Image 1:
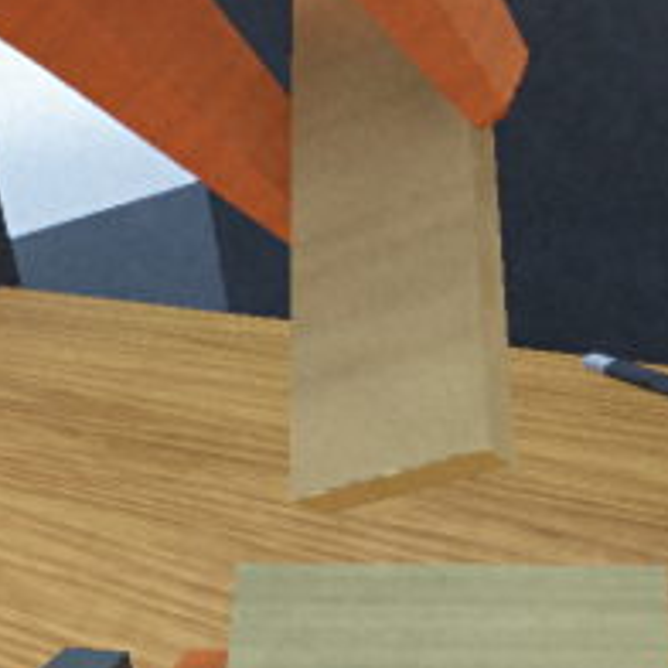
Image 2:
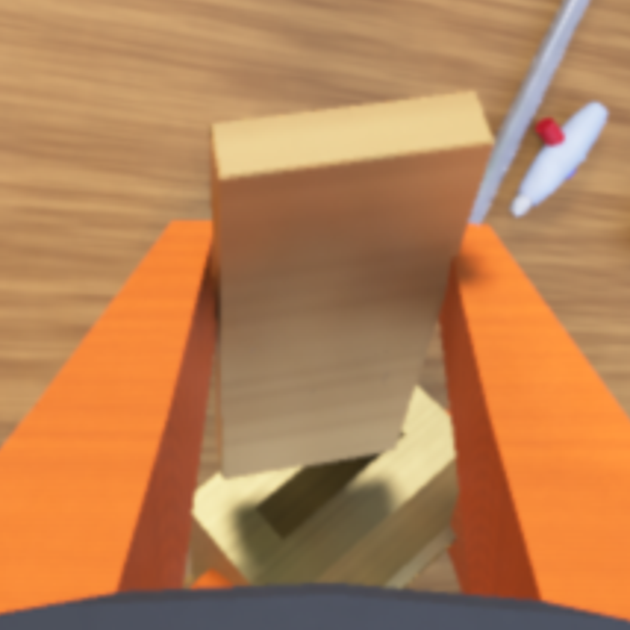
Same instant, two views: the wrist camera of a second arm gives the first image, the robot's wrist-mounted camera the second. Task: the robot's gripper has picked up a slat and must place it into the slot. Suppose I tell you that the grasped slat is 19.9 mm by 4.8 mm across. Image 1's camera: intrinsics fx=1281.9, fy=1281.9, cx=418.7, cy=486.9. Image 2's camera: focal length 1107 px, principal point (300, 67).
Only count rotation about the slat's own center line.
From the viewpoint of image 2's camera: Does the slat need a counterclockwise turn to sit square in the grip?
No
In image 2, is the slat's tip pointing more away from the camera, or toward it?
Away
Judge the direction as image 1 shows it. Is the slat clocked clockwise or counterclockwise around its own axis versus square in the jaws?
Clockwise
